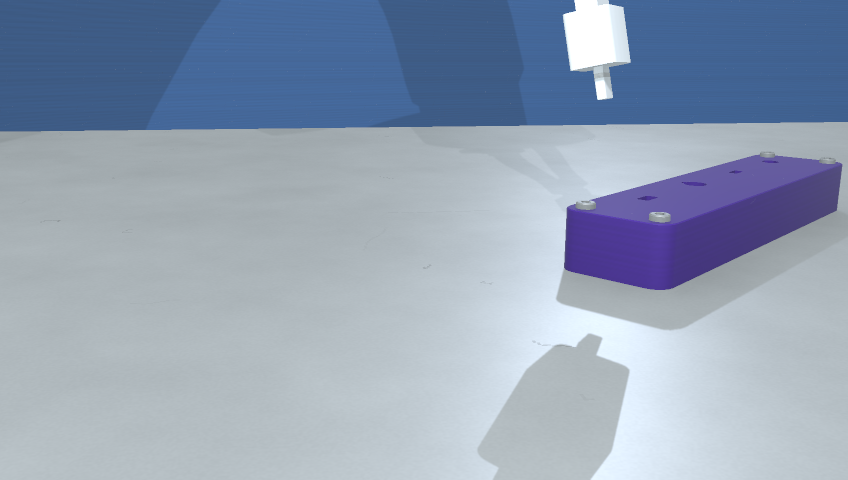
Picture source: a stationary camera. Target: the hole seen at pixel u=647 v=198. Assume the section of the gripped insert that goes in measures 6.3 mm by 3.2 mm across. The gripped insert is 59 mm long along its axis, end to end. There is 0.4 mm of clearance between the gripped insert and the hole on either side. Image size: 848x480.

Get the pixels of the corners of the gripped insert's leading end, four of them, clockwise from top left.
(596, 100), (606, 98), (613, 97), (603, 99)

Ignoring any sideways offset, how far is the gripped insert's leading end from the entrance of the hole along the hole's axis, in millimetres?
29.6 mm

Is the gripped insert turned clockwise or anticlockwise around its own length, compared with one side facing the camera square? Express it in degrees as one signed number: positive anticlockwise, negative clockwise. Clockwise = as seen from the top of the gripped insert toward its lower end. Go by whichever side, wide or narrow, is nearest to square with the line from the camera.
-19.5

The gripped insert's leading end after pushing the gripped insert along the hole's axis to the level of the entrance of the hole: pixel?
(600, 192)

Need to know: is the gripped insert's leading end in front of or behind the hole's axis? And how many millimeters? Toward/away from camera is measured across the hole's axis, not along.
5.3 mm behind

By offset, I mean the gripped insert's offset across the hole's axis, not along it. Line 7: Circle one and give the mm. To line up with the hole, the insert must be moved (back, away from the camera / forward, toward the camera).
Forward, toward the camera, 5.3 mm

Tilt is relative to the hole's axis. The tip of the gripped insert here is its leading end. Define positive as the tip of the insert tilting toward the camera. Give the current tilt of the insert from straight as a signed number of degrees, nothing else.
6.4

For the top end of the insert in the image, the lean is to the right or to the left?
left

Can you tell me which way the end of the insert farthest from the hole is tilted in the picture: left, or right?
Left

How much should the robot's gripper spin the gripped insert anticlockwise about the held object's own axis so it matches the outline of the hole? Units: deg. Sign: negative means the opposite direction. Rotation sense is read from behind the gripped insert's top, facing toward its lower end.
-11.0

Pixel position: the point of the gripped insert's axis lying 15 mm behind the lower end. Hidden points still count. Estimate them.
(598, 50)

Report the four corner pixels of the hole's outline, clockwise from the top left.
(635, 198), (647, 195), (658, 197), (647, 200)

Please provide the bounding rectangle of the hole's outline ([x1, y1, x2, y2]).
[635, 195, 658, 200]

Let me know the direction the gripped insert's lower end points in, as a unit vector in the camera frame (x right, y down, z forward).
[0.16, 0.98, 0.09]

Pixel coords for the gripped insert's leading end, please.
(605, 99)

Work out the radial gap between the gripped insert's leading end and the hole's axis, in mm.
15.5

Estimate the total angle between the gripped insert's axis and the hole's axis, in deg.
12.7
